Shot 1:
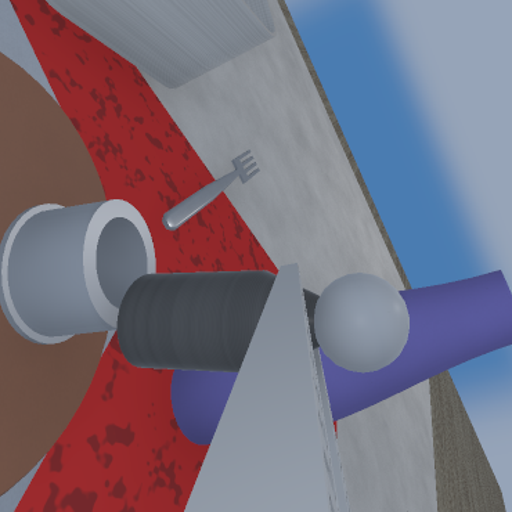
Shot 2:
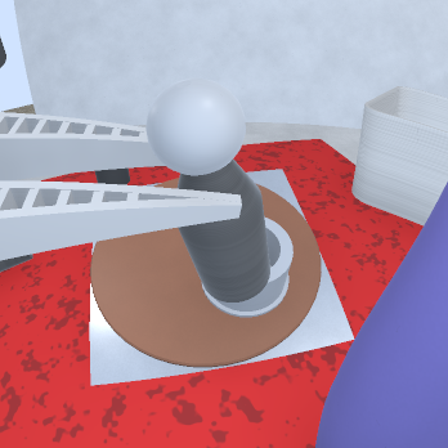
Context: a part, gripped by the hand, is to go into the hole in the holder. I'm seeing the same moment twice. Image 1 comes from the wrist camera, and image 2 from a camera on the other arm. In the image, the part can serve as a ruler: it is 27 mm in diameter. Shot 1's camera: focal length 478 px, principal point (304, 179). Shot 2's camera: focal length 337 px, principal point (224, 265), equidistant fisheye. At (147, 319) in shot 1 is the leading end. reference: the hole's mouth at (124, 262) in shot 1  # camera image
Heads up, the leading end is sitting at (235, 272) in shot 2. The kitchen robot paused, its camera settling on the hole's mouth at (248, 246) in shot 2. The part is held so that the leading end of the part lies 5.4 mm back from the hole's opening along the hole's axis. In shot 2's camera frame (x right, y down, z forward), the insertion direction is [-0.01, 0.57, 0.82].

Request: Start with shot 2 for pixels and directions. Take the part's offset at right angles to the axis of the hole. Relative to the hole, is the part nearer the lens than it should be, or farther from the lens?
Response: Nearer
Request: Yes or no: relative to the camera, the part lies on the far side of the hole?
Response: No
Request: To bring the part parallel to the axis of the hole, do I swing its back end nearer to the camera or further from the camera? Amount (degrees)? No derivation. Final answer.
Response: further, 1°
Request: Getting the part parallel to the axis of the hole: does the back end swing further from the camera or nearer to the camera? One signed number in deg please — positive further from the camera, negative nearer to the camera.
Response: 1
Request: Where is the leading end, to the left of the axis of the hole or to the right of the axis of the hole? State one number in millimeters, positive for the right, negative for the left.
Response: -4.3
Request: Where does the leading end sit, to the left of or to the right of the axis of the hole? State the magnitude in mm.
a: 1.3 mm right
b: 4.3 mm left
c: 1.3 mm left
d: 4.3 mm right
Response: b
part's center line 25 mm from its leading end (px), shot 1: (220, 320)
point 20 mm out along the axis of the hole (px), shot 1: (185, 253)
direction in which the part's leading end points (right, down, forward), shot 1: [-0.94, 0.09, 0.34]
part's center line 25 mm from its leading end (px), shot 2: (224, 231)
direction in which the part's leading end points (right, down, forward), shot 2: [0.17, 0.56, 0.81]
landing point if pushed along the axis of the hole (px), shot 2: (235, 279)
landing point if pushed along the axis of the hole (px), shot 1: (131, 321)
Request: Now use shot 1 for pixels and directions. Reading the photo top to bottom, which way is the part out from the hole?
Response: Toward the bottom
